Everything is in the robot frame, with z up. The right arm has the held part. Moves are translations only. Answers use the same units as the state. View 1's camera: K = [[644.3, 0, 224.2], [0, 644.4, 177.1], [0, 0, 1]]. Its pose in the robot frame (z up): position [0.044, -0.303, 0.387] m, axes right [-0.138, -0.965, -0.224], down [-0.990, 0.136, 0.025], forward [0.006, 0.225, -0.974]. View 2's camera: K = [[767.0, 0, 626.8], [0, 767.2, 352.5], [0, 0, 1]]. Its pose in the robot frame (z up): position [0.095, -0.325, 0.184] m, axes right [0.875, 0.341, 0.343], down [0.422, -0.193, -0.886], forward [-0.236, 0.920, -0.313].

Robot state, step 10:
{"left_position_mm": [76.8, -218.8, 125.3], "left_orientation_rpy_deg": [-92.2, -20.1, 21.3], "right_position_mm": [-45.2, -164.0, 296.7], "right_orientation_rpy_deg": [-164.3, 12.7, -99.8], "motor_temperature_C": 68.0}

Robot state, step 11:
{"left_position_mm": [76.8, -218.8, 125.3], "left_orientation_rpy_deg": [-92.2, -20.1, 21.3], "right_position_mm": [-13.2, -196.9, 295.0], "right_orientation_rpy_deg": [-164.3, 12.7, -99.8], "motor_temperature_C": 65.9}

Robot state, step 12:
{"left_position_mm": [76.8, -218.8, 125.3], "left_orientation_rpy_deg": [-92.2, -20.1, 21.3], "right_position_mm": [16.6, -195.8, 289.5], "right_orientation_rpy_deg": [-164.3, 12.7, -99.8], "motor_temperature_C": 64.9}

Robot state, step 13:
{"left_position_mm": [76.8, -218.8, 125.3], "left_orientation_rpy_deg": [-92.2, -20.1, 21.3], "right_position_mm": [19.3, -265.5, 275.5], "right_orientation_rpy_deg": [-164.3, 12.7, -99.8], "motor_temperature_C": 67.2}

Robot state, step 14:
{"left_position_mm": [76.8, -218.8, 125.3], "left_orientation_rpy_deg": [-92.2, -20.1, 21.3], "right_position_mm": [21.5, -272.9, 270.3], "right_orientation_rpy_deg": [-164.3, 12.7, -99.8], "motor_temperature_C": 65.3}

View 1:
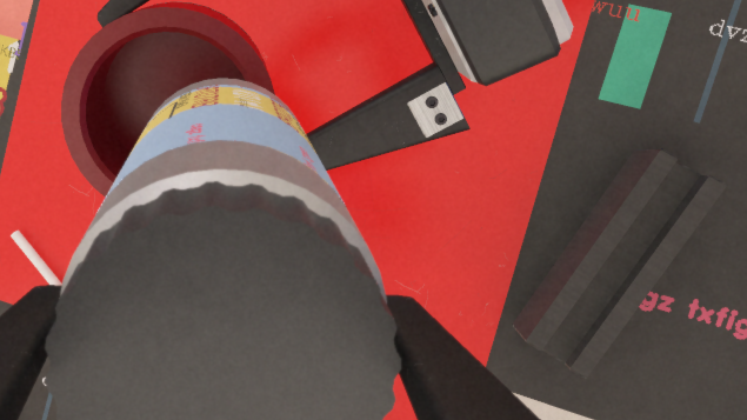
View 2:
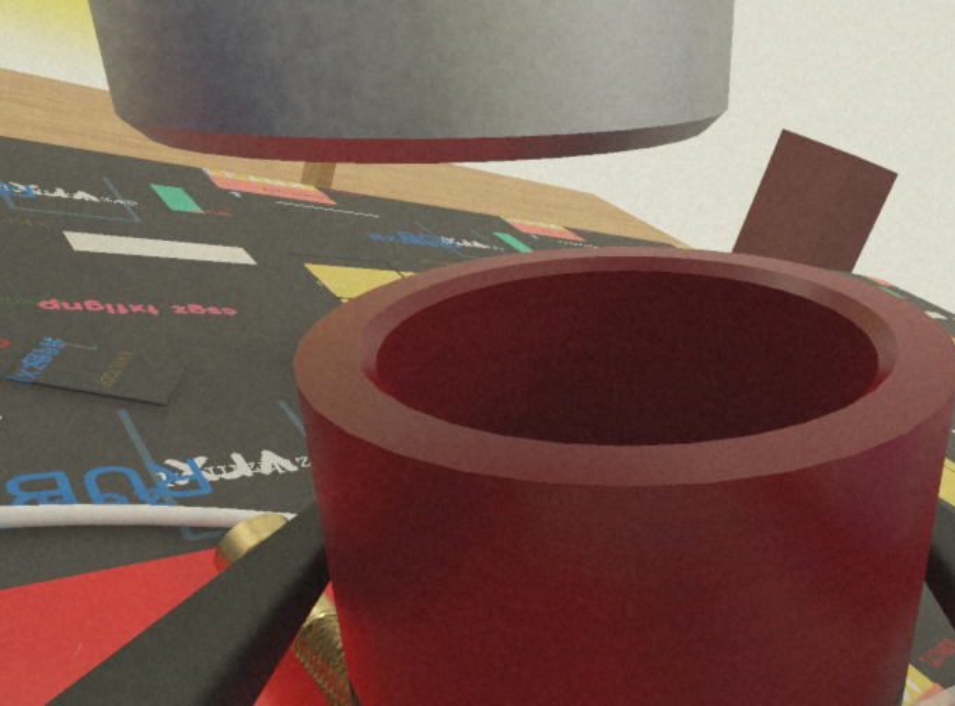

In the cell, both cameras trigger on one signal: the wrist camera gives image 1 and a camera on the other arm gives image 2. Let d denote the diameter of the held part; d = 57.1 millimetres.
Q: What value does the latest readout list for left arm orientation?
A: [-92.2, -20.1, 21.3]

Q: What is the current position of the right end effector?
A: [21.5, -272.9, 270.3]

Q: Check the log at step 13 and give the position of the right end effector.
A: [19.3, -265.5, 275.5]
